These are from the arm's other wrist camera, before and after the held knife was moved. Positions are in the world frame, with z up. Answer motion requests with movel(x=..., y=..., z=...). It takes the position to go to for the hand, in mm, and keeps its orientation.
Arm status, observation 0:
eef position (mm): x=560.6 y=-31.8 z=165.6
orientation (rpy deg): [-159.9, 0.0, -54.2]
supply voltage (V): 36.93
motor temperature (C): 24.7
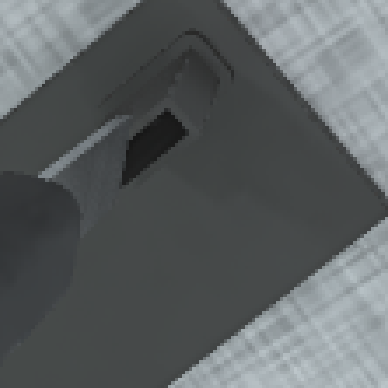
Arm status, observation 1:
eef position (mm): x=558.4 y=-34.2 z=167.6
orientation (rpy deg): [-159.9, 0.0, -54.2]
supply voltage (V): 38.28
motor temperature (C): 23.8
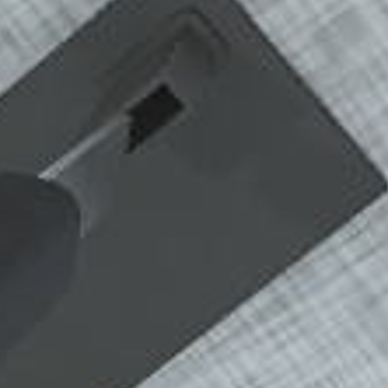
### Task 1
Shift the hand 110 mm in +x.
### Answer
movel(x=668.4, y=-34.2, z=167.6)
